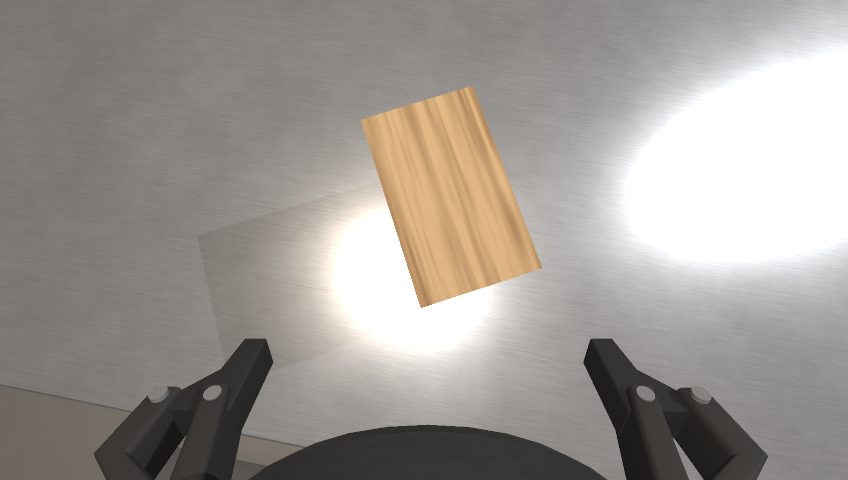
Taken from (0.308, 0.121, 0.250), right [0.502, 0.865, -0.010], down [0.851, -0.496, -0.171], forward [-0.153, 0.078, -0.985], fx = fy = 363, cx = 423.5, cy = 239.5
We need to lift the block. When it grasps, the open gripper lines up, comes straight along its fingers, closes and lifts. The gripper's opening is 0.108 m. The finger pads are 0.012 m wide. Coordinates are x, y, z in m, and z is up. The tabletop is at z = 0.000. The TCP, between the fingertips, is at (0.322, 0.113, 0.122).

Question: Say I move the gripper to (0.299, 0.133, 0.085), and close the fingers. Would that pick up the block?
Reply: Yes.

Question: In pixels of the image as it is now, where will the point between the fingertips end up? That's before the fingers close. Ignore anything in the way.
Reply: (439, 271)

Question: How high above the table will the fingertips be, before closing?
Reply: 0.085 m
